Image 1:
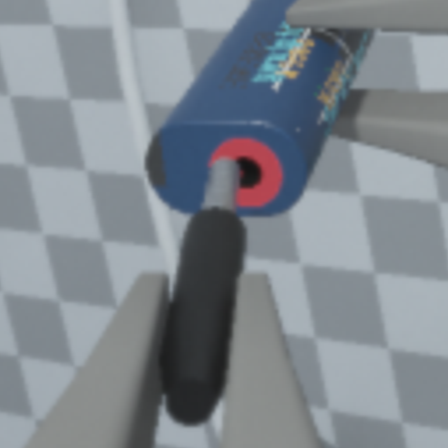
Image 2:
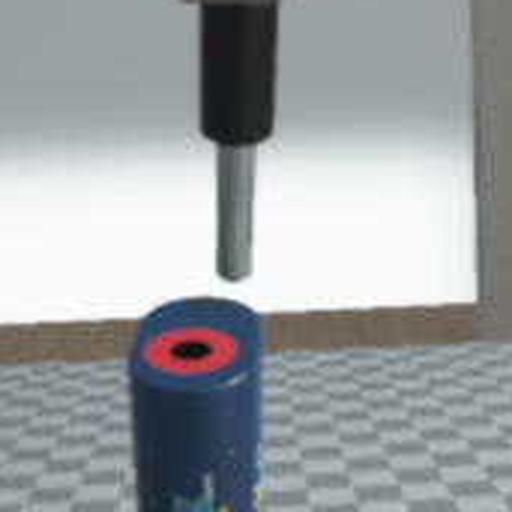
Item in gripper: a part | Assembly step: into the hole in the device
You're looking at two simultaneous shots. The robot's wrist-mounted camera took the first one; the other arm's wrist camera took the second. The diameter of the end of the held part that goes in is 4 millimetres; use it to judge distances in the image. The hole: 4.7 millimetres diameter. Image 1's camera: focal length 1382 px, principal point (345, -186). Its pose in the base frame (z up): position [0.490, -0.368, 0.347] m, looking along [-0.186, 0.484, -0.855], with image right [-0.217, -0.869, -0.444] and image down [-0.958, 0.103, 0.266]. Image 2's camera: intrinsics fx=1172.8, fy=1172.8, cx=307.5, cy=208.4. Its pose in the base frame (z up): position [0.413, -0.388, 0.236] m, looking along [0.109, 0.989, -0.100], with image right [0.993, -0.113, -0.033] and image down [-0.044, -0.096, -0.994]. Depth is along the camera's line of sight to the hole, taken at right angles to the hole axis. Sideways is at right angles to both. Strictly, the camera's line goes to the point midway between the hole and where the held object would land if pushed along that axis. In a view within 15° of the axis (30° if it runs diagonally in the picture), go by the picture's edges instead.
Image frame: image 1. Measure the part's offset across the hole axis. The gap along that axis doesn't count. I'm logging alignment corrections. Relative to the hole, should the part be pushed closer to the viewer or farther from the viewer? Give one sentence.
It should be pushed farther from the viewer.
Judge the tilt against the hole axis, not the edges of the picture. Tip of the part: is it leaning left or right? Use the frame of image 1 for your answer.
Left.
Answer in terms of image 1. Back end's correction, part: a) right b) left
b
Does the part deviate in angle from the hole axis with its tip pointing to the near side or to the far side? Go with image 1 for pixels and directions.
far side
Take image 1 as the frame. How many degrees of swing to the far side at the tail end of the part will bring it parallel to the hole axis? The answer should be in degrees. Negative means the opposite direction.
10
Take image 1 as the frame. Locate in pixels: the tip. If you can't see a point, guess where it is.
(225, 171)
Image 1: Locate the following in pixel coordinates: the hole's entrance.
(245, 172)
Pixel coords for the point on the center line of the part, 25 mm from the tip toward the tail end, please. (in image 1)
(211, 266)
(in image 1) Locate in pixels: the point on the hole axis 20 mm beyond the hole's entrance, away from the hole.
(202, 252)
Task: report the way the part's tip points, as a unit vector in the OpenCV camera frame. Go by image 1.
[-0.02, -0.16, 0.99]
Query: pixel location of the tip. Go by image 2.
(233, 276)
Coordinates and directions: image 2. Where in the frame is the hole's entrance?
(190, 350)
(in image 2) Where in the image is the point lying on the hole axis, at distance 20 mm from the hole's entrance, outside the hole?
(183, 176)
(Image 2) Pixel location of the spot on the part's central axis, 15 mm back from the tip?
(236, 154)
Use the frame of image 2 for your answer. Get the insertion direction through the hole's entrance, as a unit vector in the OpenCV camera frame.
[0.00, 0.93, 0.36]
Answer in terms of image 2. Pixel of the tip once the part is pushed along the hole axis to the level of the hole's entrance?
(235, 352)
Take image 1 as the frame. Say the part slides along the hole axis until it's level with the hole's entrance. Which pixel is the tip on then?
(244, 138)
